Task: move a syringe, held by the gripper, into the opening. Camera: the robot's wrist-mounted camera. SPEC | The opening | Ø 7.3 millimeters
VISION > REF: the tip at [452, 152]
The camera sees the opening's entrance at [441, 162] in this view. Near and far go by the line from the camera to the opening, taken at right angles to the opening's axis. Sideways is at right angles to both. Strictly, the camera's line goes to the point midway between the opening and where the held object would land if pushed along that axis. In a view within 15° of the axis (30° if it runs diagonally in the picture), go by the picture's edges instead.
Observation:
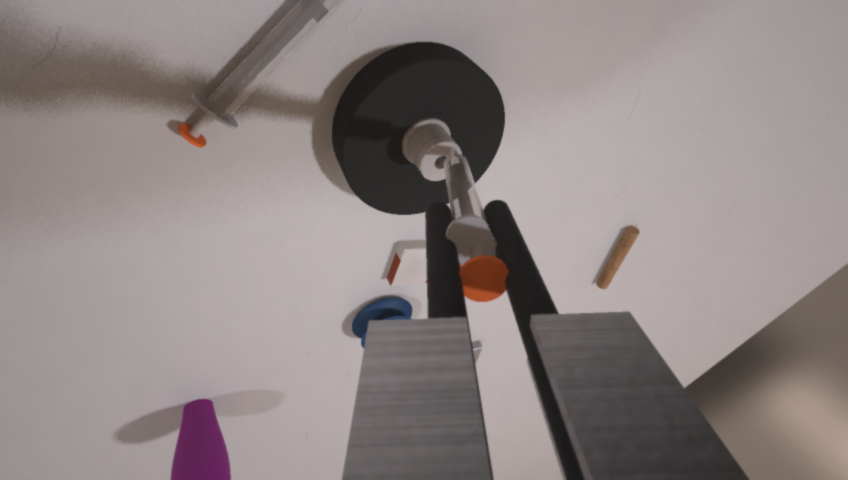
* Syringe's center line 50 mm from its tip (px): [462, 191]
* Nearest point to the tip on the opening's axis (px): [442, 163]
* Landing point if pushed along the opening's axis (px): [451, 151]

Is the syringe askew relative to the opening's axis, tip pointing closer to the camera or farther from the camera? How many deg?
Farther, 27.1°

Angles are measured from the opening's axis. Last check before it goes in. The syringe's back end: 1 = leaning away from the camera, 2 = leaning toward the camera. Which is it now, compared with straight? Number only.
2

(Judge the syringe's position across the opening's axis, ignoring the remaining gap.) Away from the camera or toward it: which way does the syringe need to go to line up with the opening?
away

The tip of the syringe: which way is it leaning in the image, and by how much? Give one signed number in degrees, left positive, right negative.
-7.5°

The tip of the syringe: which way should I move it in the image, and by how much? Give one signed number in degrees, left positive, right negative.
7.5°
